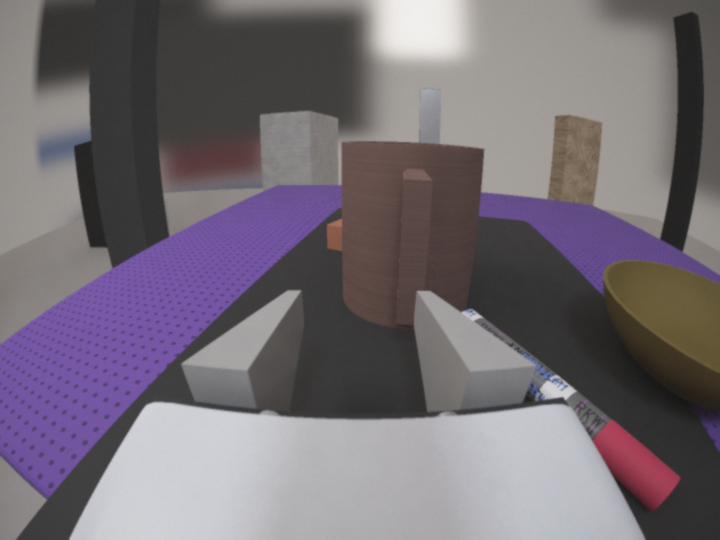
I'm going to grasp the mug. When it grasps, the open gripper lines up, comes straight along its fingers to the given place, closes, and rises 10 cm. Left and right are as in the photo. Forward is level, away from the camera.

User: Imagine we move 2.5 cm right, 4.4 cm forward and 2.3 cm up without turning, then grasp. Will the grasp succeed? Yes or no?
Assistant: Yes

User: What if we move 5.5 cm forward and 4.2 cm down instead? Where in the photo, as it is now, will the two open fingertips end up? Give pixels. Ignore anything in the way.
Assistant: [322, 322] and [395, 323]

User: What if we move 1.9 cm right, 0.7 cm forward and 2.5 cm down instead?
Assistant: [352, 348] and [448, 347]

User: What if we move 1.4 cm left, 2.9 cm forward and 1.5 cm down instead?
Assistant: [285, 304] and [373, 305]

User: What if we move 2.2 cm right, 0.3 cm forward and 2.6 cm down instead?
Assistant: [359, 356] and [457, 354]

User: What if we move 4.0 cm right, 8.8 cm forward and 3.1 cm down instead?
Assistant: [386, 283] and [449, 283]

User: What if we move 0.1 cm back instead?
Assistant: [302, 307] and [415, 308]

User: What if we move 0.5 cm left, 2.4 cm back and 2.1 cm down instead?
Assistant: [283, 389] and [404, 391]

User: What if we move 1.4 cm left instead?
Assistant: [267, 306] and [378, 307]
